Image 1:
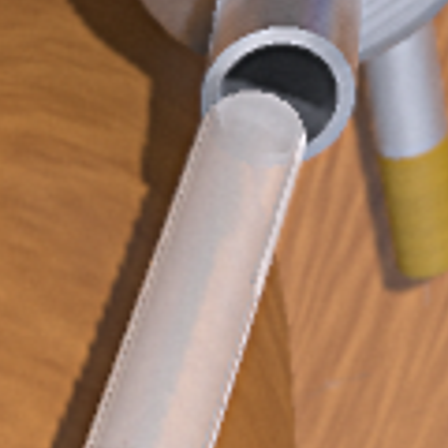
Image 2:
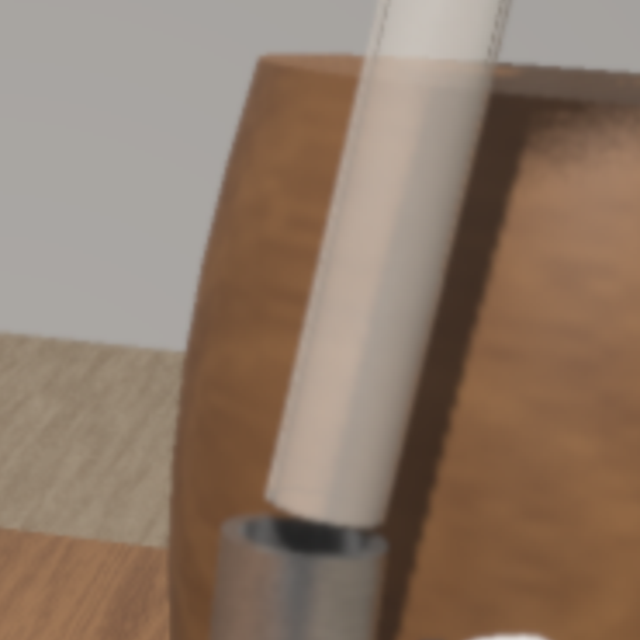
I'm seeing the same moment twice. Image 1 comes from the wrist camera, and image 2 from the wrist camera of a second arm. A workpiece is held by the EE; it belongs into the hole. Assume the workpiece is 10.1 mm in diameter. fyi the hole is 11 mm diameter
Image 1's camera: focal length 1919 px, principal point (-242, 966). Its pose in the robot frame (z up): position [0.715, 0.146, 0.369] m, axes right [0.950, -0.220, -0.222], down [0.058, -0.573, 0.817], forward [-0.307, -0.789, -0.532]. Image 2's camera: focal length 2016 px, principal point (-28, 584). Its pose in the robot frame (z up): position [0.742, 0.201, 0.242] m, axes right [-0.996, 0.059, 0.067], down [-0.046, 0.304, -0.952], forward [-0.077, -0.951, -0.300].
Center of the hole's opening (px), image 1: (276, 99)
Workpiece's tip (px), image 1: (251, 141)
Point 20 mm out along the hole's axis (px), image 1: (259, 231)
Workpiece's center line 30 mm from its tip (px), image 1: (184, 341)
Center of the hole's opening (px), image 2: (304, 536)
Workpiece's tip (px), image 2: (324, 507)
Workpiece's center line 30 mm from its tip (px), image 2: (408, 153)
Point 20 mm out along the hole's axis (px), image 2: (332, 299)
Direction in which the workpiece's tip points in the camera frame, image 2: [-0.17, 0.94, 0.31]
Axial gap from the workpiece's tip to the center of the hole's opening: 1.8 mm
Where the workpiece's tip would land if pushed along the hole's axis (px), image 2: (322, 527)
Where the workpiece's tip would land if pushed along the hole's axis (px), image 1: (252, 130)
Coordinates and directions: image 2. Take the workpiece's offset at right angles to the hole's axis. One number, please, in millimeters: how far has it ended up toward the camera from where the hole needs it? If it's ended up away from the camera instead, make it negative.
-3.4 mm
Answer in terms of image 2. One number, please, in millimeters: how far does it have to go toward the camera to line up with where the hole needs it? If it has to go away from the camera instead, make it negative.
+3.4 mm
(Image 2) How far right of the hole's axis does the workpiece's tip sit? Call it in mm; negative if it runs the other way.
1.4
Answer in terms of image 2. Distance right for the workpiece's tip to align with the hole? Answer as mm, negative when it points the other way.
-1.4
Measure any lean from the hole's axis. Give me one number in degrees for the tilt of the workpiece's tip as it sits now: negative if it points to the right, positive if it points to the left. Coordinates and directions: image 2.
+6°
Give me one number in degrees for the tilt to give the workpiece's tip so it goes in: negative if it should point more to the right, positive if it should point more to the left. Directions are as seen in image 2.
-6°
